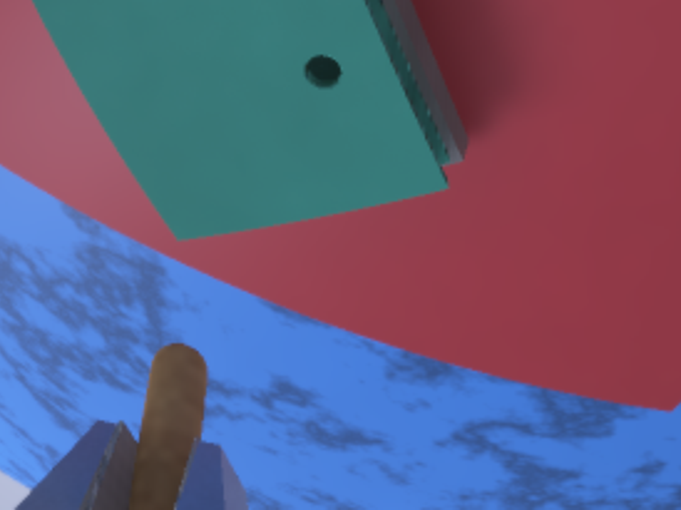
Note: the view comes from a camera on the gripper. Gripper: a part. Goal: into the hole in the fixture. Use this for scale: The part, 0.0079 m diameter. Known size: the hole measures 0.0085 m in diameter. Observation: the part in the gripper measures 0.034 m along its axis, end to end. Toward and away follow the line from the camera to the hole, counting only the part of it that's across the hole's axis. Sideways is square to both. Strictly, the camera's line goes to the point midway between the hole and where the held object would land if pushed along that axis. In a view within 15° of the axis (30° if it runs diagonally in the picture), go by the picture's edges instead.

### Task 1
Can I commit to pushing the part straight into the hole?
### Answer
Not yet. Tilt the part's back end 9 degrees to the left, pivoting on its tip. Move the part 6.9 mm to the right. Then guide it straight in.
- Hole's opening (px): [323, 71]
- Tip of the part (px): [183, 348]
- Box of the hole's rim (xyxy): [305, 56, 341, 87]
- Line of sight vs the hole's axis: 33 degrees
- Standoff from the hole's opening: 82.3 mm
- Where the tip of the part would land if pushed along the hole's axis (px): [295, 61]
